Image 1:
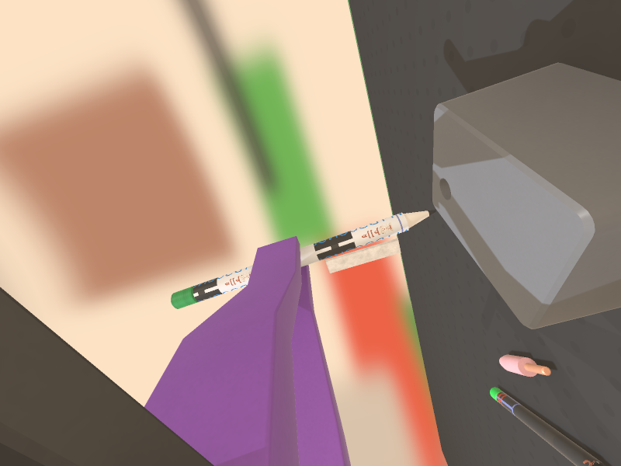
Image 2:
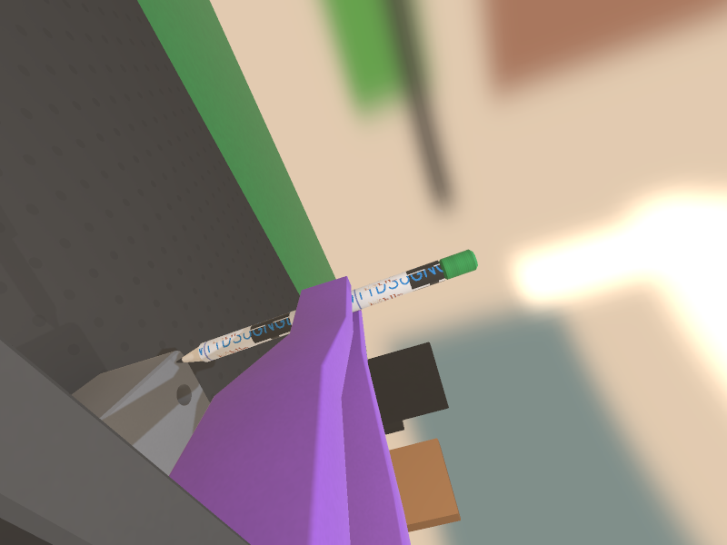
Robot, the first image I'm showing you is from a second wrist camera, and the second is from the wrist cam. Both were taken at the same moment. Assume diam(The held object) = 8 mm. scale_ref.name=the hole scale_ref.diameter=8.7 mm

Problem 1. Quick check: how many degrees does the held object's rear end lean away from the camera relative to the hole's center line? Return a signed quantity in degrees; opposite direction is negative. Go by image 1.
1

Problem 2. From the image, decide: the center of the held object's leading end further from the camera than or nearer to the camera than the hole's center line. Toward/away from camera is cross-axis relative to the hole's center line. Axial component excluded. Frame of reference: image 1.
further

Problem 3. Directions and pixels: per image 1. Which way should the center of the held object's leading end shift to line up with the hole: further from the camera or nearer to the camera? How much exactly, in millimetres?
11.9 mm nearer

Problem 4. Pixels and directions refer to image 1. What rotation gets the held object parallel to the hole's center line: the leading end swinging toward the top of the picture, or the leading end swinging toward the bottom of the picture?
down
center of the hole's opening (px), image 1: (445, 189)
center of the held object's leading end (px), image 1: (435, 210)
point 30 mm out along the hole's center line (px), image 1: (367, 213)
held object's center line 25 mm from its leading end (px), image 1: (378, 230)
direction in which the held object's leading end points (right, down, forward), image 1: [0.93, -0.33, -0.13]
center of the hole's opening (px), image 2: (184, 394)
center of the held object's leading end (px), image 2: (177, 362)
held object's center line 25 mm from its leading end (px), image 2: (230, 343)
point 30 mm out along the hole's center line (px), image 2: (250, 375)
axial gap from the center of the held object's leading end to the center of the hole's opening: 1.6 mm
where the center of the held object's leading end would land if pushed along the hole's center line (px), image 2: (173, 363)
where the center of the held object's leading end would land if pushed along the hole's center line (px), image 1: (439, 209)
